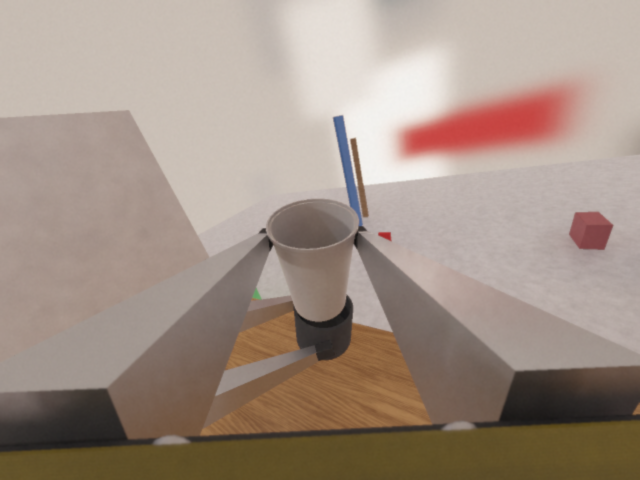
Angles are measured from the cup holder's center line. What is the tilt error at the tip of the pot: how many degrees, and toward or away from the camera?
9.3° away from the camera
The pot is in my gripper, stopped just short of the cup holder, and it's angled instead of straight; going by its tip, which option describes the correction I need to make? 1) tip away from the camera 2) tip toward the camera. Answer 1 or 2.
2
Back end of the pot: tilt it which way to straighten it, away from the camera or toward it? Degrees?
Away from the camera, 9.3°
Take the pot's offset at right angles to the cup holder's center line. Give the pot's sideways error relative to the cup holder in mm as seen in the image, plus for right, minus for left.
-3.3 mm
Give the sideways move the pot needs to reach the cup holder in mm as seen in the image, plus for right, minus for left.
+3.3 mm
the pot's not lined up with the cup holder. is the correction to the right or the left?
to the right
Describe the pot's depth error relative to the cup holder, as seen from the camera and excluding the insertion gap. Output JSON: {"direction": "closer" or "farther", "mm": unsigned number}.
{"direction": "closer", "mm": 5.5}
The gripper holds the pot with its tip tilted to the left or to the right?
The tip is tilted to the right.
